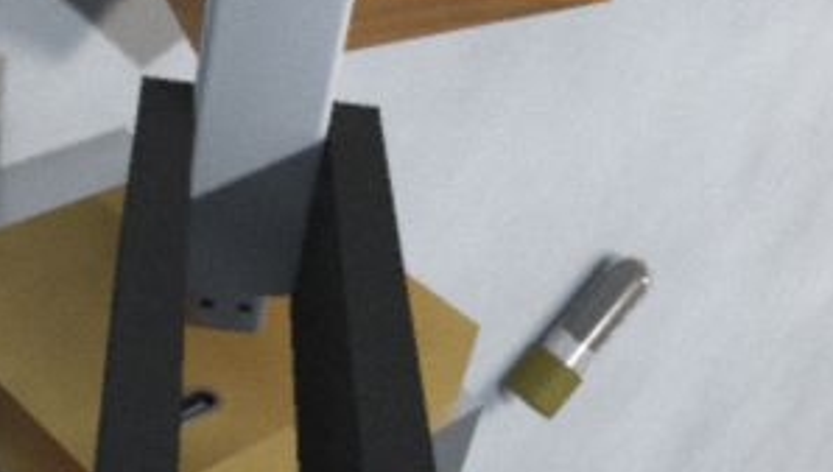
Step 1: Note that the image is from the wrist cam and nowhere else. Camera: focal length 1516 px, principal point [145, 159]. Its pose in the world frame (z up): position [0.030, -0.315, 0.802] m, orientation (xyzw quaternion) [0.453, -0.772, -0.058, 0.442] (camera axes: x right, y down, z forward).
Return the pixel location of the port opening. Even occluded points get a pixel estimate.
[182, 409]
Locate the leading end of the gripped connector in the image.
[221, 324]
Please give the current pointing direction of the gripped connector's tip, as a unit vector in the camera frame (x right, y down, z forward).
[-0.11, 0.84, 0.53]
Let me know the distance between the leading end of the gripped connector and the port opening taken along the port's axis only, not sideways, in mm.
10.4 mm
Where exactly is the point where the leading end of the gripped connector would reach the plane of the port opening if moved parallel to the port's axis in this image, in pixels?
[206, 402]
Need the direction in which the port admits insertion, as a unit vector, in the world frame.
[-0.91, 0.41, 0.00]
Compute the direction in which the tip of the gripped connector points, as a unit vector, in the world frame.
[-0.91, 0.41, 0.02]
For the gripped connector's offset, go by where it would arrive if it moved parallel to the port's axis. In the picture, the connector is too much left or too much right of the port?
Too much right
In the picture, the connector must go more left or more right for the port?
More left
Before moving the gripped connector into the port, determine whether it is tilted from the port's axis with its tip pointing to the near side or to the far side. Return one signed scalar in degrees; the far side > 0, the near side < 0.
-0.8
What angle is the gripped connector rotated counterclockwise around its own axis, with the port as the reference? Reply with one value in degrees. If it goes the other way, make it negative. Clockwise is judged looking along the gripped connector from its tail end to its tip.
-42.2
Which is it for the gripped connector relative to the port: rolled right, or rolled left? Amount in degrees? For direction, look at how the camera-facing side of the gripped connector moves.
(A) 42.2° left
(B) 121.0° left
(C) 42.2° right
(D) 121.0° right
A
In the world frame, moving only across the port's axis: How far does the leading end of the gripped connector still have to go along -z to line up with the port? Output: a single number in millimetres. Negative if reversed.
0.4
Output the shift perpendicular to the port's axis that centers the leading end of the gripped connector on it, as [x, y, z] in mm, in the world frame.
[1.2, 2.6, -0.4]
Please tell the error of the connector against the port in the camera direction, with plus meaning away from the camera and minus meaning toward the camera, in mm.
+1.9 mm
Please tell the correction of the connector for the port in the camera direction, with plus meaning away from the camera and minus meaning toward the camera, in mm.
-1.9 mm
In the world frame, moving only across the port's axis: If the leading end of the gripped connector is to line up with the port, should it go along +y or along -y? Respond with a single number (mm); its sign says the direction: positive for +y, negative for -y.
2.6
